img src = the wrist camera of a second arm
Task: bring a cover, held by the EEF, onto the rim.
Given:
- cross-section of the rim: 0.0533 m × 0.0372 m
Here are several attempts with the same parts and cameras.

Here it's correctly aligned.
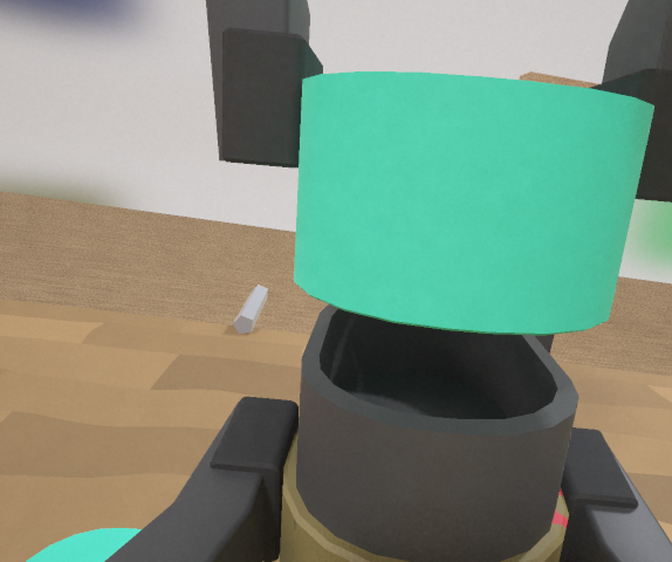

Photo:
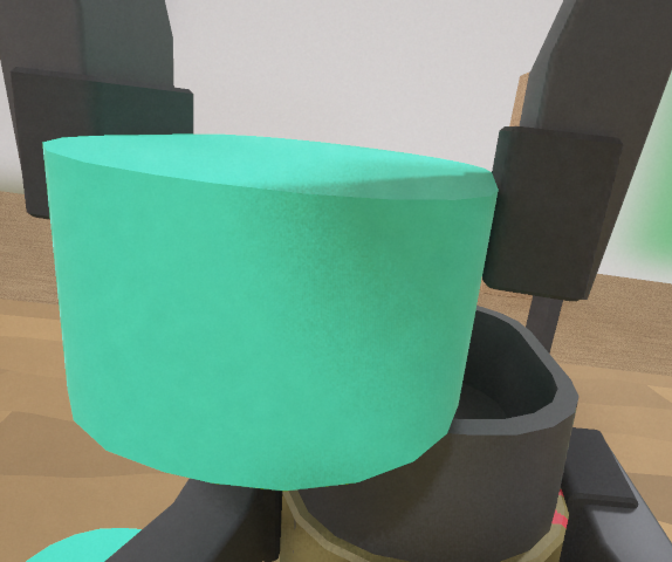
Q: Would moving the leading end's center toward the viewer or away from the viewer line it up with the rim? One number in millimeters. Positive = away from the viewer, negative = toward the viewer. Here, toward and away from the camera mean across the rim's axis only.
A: +12.9
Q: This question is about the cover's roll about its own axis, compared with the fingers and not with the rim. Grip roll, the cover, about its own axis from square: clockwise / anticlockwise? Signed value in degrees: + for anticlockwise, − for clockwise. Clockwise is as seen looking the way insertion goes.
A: -0.7

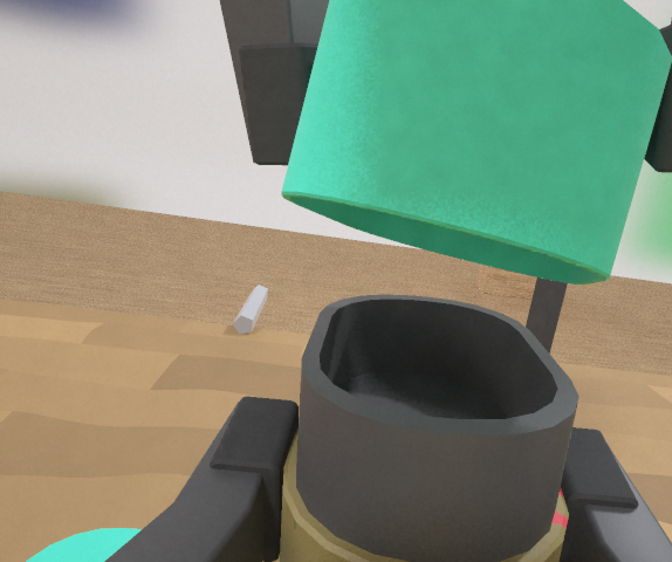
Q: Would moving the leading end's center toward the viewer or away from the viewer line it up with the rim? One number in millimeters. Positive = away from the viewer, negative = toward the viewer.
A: +2.7
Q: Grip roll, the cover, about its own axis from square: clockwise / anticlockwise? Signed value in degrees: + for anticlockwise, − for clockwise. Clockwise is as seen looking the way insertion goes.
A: +2.1

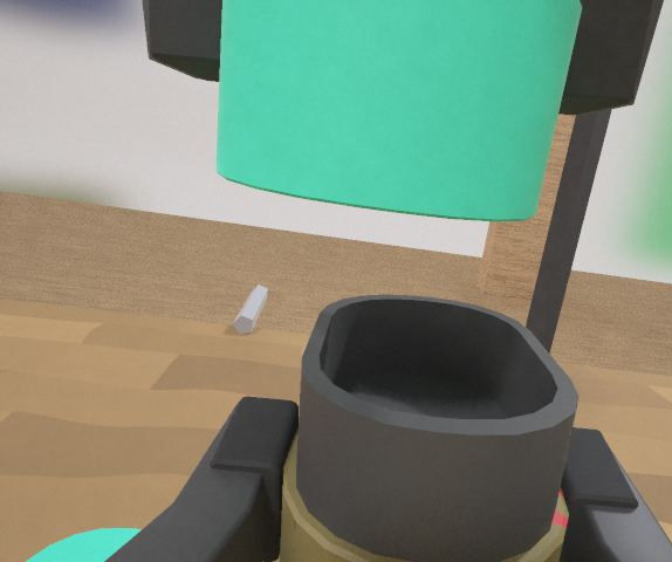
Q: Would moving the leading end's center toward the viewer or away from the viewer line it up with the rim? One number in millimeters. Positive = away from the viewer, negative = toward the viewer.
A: -2.0
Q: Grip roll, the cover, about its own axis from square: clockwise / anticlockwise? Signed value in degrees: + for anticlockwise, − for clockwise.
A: 0.0

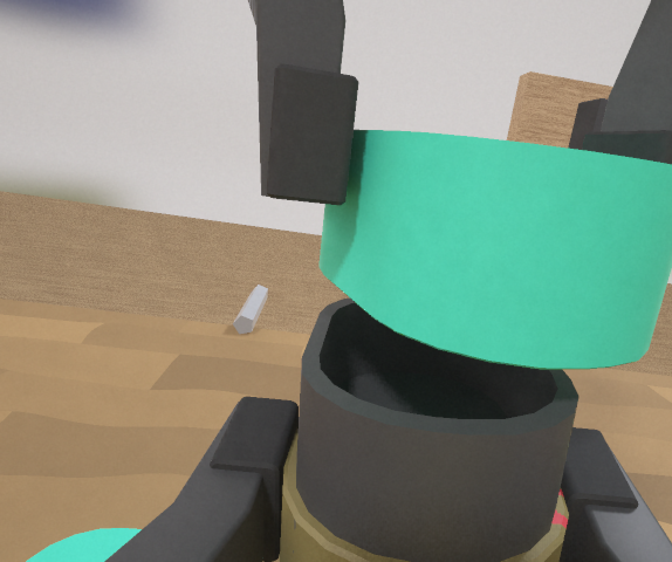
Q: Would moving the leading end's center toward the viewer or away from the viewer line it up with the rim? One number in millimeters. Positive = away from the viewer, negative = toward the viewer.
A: -4.8
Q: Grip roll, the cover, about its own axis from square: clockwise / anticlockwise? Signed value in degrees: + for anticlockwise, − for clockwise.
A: +11.4

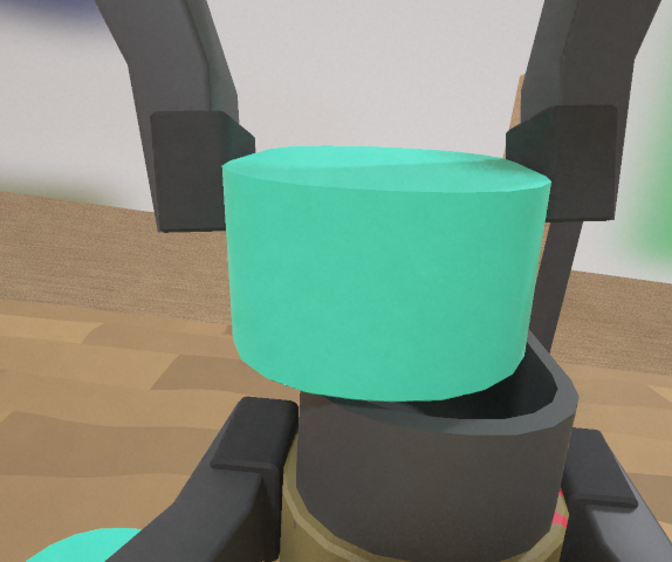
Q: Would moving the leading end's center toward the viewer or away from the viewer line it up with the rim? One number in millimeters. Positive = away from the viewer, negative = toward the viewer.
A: -3.2
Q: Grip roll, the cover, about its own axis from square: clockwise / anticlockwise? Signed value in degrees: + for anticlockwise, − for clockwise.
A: -5.1

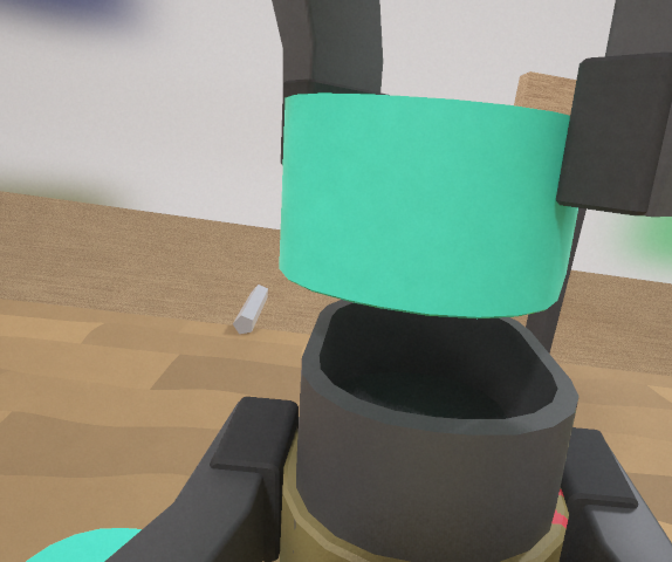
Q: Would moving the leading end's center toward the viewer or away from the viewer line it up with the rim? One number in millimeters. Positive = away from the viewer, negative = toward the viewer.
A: -7.6
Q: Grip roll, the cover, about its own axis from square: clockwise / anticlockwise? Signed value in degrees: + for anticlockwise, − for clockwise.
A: +24.2
